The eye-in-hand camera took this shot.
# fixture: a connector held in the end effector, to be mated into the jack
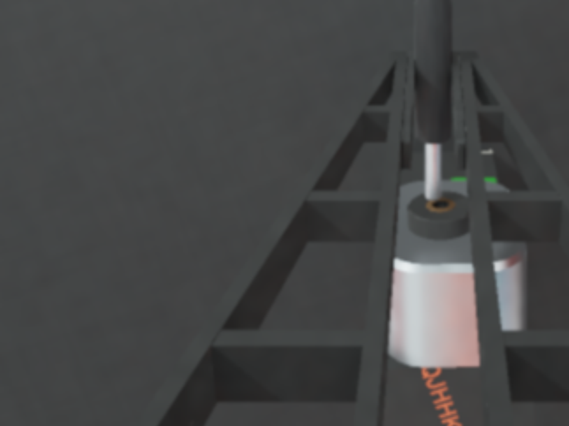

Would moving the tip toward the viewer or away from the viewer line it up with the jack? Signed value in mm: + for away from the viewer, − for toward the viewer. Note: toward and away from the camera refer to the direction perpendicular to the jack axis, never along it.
-1
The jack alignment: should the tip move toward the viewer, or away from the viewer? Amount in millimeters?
toward, 1 mm
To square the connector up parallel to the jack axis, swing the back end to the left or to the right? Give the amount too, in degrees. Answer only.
left, 1 degree
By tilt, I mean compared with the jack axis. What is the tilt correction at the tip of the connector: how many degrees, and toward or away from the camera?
10° toward the camera
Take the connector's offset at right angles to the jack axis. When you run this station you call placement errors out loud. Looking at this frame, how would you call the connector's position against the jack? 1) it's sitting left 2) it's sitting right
1
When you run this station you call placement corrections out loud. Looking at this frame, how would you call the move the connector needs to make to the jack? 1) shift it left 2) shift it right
2
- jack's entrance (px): (440, 204)
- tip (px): (433, 197)
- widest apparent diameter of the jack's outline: 18 px
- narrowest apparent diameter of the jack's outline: 8 px
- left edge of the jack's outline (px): (431, 205)
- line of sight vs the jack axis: 64 degrees
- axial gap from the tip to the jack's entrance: 2 mm
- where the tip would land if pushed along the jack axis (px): (433, 204)
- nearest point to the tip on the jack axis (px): (440, 198)
